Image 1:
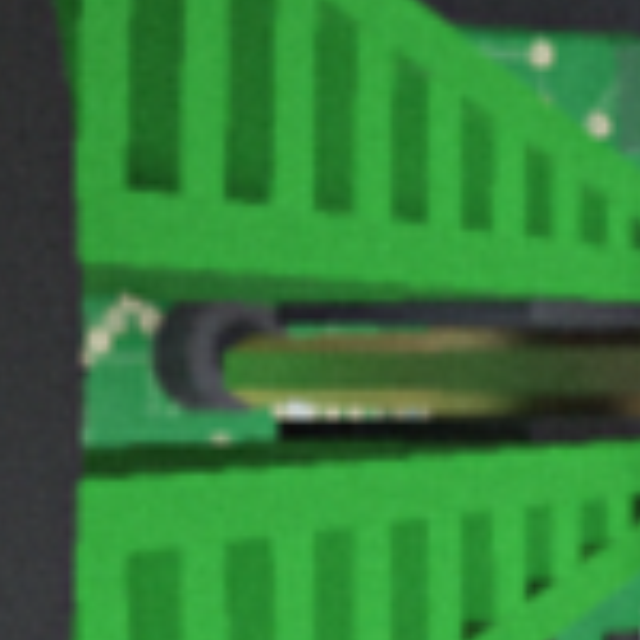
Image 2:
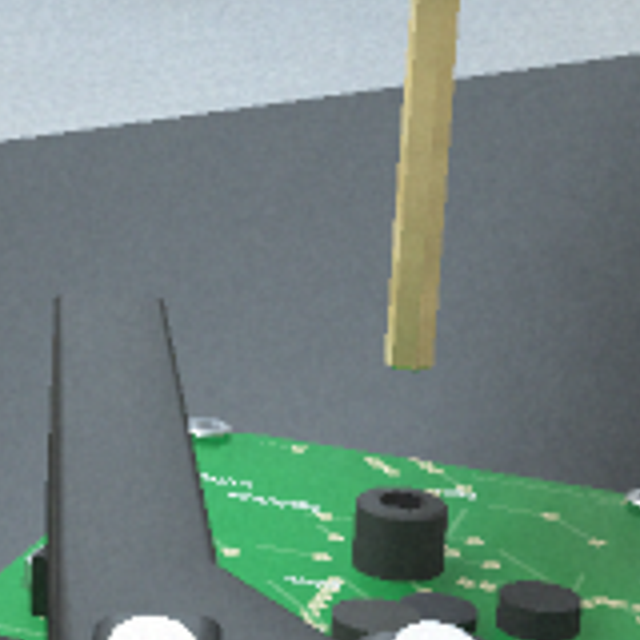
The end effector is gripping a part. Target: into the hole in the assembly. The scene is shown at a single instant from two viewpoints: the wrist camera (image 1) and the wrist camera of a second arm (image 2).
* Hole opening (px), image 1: (242, 351)
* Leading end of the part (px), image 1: (251, 371)
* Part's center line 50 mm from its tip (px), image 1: (615, 371)
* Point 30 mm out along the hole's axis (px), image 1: (453, 332)
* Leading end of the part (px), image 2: (408, 367)
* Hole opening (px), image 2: (402, 500)
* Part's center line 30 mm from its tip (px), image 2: (430, 67)
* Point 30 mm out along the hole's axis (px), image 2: (428, 204)
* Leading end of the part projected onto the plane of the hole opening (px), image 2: (399, 480)
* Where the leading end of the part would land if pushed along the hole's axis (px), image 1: (176, 376)
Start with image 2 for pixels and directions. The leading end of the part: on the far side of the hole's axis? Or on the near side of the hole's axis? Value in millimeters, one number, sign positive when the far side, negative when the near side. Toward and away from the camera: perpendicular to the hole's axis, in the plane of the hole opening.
6
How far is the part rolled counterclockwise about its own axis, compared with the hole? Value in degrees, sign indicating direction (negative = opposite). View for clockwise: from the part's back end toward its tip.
-2
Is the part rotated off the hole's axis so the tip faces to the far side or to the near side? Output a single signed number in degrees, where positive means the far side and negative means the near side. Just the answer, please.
-5
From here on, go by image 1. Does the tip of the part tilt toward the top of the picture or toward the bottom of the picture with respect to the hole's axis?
Up
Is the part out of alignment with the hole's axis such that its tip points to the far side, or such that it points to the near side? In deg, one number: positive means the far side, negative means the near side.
5
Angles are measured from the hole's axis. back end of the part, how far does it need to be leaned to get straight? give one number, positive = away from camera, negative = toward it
+5°
